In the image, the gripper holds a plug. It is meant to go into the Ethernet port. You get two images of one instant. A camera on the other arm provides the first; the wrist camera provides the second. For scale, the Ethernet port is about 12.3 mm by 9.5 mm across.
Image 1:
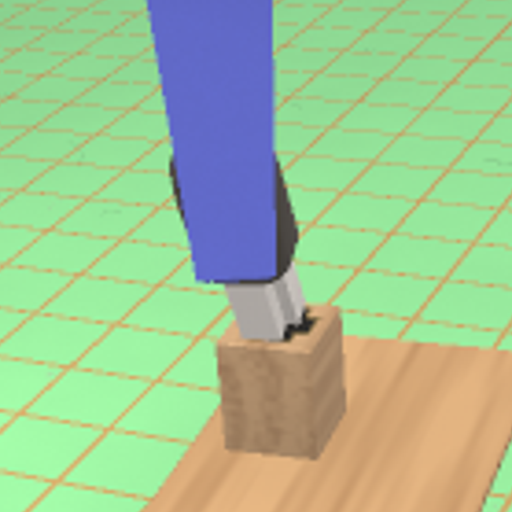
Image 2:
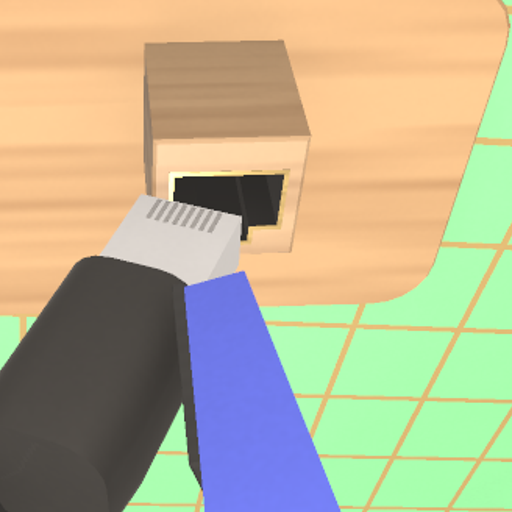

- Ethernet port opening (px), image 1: (278, 323)
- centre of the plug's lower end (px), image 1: (270, 312)
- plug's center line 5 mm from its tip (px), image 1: (263, 292)
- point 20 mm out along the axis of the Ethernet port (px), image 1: (270, 210)
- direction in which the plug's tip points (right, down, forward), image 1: [0.20, 0.54, 0.82]
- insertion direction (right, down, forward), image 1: [0.07, 0.84, 0.53]
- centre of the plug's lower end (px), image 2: (191, 228)
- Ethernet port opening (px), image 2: (226, 201)
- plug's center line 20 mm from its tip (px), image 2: (119, 349)
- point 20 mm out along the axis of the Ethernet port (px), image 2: (248, 327)
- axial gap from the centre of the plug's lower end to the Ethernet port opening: 4.1 mm
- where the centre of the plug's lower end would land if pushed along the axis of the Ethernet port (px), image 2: (188, 204)
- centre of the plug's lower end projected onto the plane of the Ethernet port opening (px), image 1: (271, 335)
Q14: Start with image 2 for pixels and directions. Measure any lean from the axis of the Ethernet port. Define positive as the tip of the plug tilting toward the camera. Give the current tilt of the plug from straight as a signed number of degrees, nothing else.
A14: -5
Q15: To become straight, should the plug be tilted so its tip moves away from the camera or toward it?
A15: It should be tilted so its tip moves toward the camera.
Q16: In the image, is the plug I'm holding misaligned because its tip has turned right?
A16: Yes
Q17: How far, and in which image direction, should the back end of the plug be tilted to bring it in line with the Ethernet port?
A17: 25° to the right
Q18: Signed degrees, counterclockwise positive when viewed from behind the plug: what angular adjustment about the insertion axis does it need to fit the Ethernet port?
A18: -2
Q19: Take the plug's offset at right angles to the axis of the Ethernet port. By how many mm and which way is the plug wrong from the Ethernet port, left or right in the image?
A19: 4.4 mm left
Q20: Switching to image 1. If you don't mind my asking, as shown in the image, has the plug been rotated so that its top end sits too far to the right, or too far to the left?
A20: Its top end sits 9° too far to the left.
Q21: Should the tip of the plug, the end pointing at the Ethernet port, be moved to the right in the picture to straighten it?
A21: No
